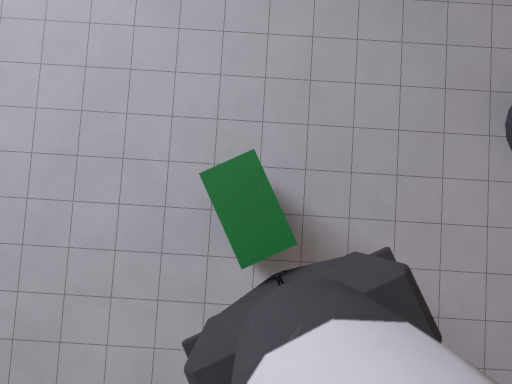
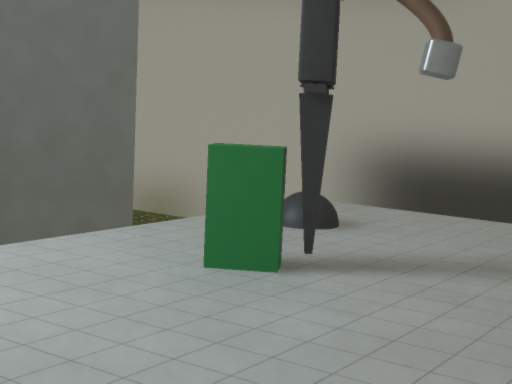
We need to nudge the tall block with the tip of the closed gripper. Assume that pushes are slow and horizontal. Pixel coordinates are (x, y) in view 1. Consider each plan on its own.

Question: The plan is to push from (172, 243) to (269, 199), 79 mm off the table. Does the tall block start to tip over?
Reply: Yes

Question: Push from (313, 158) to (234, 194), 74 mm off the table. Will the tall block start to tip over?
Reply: Yes.
